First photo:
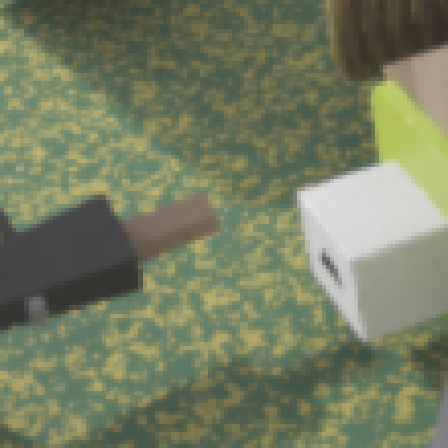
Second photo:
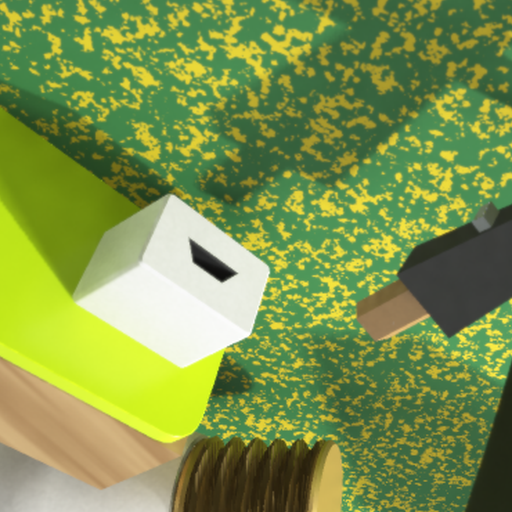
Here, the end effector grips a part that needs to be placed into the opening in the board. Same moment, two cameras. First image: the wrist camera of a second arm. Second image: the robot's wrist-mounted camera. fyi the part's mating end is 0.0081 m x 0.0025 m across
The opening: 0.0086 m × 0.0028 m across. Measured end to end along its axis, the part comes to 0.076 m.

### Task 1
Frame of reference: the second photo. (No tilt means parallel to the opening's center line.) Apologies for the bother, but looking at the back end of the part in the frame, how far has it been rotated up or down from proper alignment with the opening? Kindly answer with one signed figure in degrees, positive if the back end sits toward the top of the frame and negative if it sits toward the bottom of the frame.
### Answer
+3.1°

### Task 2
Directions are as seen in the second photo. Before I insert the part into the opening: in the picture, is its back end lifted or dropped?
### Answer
Lifted

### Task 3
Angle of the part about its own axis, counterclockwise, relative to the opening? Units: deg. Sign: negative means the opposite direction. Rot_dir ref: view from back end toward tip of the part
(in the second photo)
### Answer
-19.8

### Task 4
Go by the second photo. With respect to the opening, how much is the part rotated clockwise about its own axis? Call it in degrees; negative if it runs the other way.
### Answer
19.8

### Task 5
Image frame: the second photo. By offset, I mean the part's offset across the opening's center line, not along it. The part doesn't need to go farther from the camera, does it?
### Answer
No, it doesn't.

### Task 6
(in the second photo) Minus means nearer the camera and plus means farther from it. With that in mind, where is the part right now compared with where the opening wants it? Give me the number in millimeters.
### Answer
+14.9 mm

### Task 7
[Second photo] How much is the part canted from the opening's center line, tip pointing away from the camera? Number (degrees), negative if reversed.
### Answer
2.4

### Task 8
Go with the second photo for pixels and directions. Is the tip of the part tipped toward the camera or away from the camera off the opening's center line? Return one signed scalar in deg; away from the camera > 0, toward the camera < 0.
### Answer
2.4
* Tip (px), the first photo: (210, 207)
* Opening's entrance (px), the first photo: (330, 267)
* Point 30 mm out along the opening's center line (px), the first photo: (128, 340)
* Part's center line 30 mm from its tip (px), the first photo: (20, 280)
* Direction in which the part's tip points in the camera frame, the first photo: [0.87, -0.34, 0.35]
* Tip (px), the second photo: (368, 325)
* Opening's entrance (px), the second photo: (210, 264)
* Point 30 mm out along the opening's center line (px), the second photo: (360, 182)
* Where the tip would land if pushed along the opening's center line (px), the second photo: (325, 345)
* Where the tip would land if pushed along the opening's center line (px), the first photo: (269, 186)

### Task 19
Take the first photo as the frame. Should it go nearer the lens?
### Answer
Yes
